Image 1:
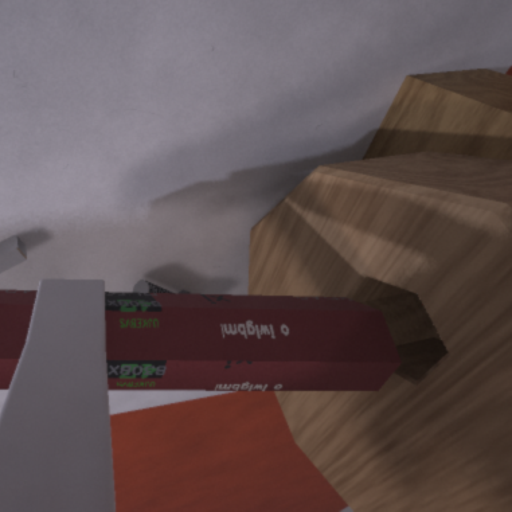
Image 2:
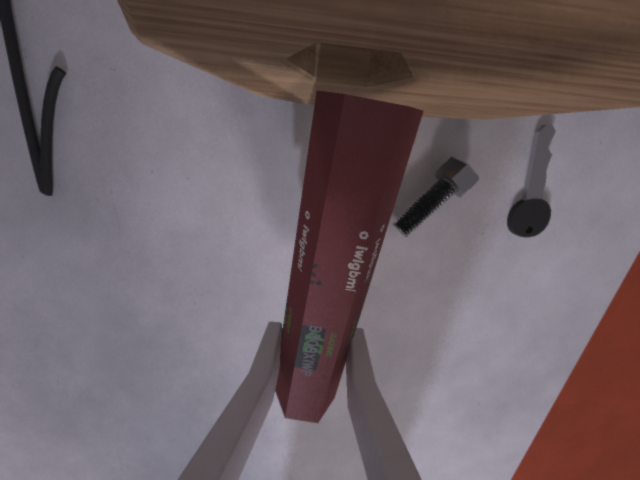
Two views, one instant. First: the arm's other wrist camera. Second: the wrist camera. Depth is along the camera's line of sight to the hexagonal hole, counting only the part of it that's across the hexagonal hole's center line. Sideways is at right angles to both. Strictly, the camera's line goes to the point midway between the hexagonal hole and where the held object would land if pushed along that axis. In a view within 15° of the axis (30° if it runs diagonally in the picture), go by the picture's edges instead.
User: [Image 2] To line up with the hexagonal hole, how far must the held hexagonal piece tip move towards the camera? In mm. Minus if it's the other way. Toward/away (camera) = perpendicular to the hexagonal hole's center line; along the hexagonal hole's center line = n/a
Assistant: +1.1
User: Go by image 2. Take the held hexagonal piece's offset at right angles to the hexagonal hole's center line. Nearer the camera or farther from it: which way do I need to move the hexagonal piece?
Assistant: Nearer the camera.
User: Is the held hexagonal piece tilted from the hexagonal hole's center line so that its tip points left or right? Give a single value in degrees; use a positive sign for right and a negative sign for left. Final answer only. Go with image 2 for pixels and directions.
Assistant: +6.0
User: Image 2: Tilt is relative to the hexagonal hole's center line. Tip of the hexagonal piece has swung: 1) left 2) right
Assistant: 2
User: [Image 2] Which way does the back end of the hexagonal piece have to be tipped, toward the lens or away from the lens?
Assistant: Toward the lens
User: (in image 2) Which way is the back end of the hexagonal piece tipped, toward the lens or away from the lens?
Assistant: Away from the lens
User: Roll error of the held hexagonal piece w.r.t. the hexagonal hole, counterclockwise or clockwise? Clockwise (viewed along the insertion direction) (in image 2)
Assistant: counterclockwise
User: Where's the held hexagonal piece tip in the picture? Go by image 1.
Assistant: x=360, y=341
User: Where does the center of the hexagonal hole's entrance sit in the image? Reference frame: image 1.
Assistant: x=387, y=326
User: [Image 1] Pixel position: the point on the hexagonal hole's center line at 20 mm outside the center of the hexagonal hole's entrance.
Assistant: x=325, y=340
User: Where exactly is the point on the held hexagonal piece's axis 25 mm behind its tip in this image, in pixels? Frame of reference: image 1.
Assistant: x=277, y=340
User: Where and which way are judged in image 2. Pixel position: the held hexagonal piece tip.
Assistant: x=370, y=100
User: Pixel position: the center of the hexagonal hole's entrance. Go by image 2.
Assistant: x=347, y=69
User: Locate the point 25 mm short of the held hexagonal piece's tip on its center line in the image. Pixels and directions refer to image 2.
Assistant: x=347, y=203
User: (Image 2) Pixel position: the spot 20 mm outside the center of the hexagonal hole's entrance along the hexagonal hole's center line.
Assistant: x=338, y=163
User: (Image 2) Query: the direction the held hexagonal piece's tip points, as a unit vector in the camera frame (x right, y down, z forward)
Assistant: [0.17, -0.88, -0.45]
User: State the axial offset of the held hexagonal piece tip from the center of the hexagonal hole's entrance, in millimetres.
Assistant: 5.6
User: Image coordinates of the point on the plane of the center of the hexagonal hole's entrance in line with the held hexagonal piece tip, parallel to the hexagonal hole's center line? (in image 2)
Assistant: x=373, y=72
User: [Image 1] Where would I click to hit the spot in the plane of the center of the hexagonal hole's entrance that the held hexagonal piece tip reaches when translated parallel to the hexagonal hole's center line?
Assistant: x=377, y=337
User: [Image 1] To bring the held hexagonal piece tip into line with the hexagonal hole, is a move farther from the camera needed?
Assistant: no
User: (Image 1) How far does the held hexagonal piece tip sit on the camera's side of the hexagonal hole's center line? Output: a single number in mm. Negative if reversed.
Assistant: -5.5
